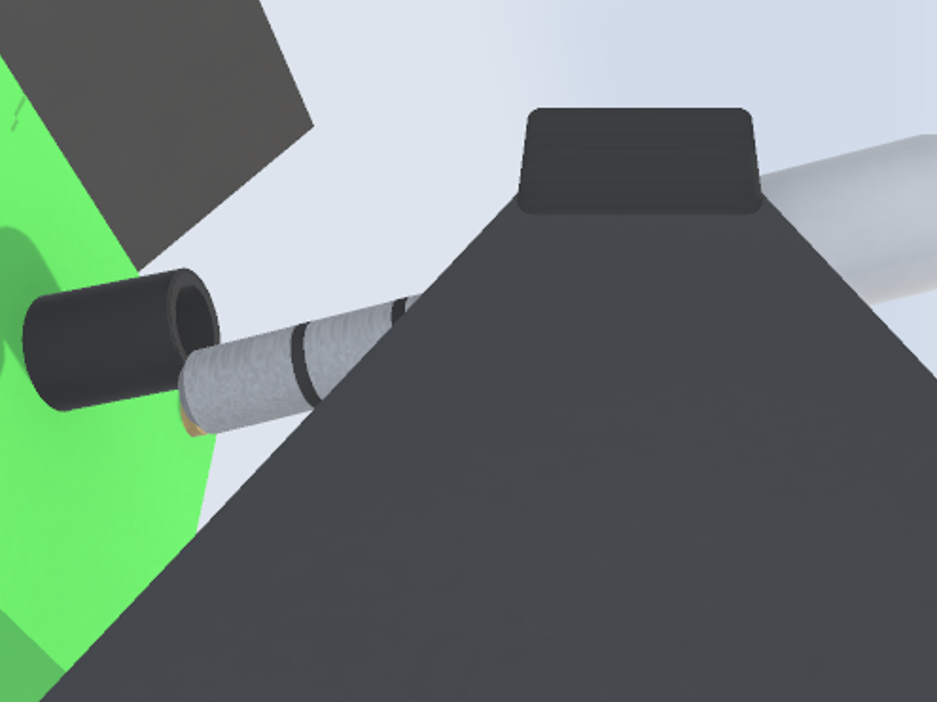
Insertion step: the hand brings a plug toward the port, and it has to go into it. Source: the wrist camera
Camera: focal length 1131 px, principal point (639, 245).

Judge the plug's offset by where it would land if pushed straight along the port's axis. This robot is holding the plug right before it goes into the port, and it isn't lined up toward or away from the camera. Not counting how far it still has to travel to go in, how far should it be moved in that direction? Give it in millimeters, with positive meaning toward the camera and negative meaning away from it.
-5.4 mm

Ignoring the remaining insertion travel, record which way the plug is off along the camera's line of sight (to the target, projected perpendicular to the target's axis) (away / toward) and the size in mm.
Toward, 5.4 mm

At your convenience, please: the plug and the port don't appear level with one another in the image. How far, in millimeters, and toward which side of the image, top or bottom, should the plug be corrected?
Toward the top, 5.2 mm

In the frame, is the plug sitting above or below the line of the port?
Below

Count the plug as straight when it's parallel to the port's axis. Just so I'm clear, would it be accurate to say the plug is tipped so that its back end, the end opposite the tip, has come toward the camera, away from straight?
Yes

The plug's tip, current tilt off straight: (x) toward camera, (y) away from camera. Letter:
y

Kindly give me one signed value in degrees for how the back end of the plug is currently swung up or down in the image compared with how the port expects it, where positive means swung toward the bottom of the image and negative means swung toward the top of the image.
-3°
